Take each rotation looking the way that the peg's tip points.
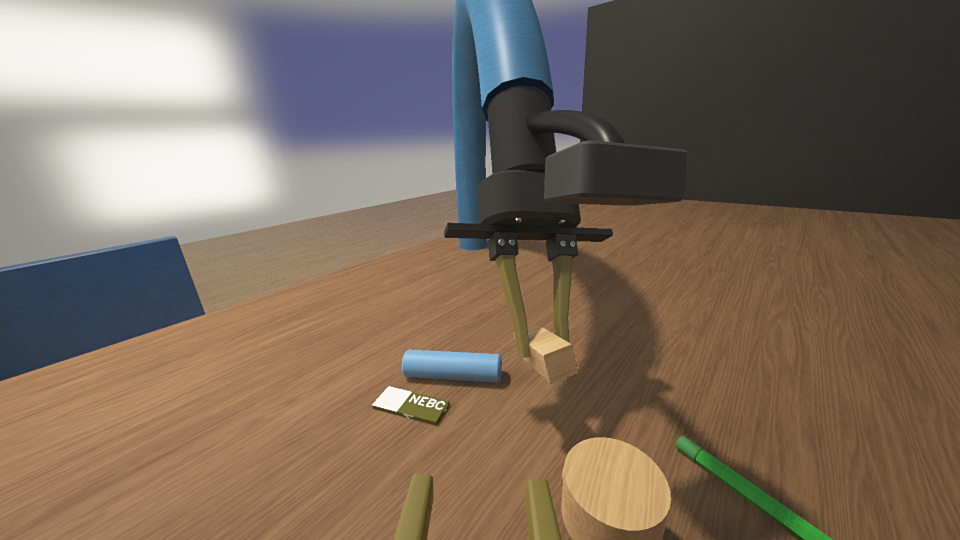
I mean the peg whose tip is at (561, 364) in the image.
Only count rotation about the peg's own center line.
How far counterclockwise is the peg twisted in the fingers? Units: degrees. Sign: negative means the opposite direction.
-17
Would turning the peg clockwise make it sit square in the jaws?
No
